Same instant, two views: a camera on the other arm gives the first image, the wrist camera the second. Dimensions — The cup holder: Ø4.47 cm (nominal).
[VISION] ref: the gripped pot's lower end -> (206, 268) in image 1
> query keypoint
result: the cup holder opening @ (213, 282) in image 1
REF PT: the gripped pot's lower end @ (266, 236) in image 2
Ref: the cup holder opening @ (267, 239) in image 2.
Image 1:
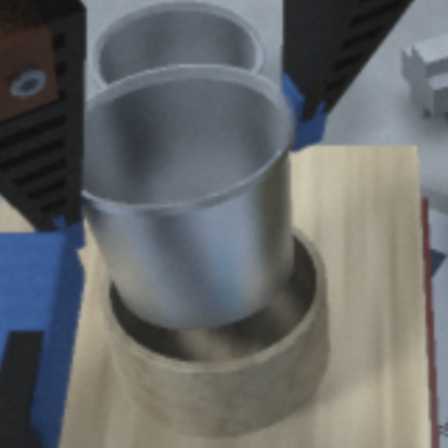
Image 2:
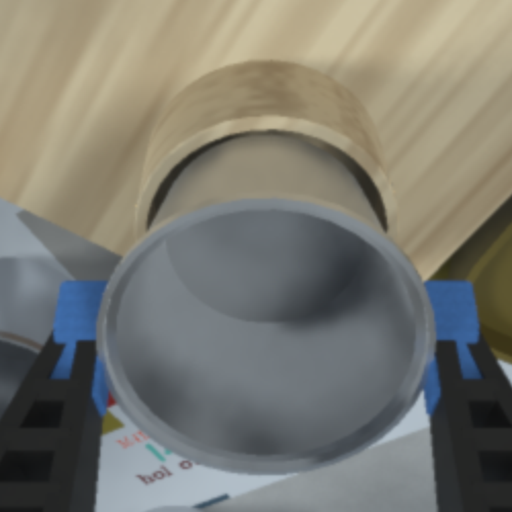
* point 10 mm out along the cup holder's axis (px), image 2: (268, 272)
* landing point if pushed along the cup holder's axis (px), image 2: (265, 228)
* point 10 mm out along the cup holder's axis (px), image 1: (209, 250)
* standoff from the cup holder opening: 3 mm
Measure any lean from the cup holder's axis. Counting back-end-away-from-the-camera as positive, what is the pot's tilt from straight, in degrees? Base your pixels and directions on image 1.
6 degrees
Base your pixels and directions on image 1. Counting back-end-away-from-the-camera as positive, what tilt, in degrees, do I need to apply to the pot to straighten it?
-6 degrees
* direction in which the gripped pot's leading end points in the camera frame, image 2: [0.00, -0.56, 0.83]
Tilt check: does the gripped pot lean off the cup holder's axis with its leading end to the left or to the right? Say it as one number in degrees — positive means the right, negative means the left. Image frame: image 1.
4
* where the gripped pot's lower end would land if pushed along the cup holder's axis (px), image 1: (207, 276)
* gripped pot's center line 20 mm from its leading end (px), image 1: (188, 195)
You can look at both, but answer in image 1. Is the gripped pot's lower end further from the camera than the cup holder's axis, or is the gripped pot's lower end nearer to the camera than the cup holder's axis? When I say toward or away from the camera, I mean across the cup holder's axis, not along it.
further
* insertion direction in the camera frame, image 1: [-0.02, 0.66, 0.75]
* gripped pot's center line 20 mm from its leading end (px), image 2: (265, 294)
